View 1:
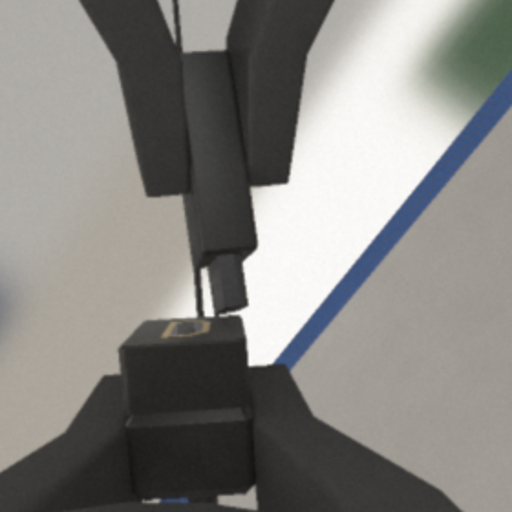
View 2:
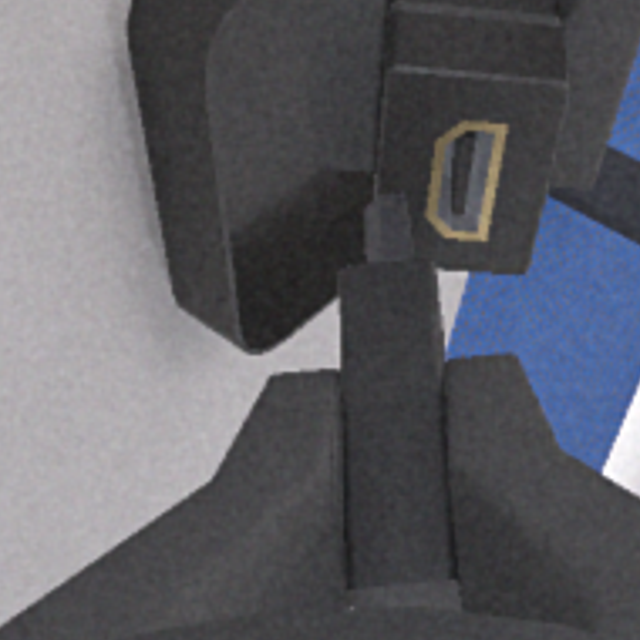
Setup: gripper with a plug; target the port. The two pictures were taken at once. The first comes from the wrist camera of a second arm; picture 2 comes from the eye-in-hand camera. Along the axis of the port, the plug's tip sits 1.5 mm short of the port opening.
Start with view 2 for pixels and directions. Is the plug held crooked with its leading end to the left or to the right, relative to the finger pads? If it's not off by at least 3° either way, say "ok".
ok
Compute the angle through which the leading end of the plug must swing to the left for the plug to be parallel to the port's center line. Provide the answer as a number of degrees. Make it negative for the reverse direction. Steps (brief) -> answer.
Leading end at [390, 231]
30 mm back along its center line: [403, 486]
If it were straight, that would be at [381, 458]
The difference has a component of 20.3 px to the right
At about 10.76 px/mm, that's 20.3 / 10.76 = 1.9 mm
Its rear end leans asin(1.9 / 30) = 4° that way, so its leading end points to the left
=> -4
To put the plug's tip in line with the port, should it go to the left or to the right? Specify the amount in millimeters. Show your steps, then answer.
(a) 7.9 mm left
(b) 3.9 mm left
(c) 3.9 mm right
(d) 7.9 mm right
Leading end at [390, 231], port at [463, 182]
Gap along the axis ≈ 1.5 mm
Pushed straight in, it lands at [390, 222]
Its miss has a component of 72.6 px to the left
Scale that way ≈ 9.22 px/mm
Offset = 72.6 / 9.22 = 7.9 mm
=> d
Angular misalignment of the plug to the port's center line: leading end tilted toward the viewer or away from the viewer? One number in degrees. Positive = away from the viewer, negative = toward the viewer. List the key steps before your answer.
If it were straight, the plug would be seen about 44° from end-on
It's seen about 54° from end-on
Its rear end leans 54 - 44 = 10° away from the viewer, so its leading end points toward the viewer
=> -10
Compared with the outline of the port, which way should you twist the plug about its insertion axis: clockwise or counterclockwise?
Twist it clockwise.
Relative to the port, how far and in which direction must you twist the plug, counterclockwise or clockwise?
Twist it 10° clockwise.
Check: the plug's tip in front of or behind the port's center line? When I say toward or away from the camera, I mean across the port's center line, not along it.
behind
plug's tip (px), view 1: [231, 311]
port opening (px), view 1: [187, 328]
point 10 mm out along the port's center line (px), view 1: [183, 266]
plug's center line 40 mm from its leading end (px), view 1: [198, 84]
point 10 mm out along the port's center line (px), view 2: [465, 248]
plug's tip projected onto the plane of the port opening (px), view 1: [232, 319]
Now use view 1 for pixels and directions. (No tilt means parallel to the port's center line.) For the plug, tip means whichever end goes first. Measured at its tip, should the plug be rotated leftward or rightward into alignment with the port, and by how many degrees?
Leftward, 4°
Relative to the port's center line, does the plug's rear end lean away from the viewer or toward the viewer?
away
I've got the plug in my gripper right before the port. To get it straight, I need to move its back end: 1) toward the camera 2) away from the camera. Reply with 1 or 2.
1
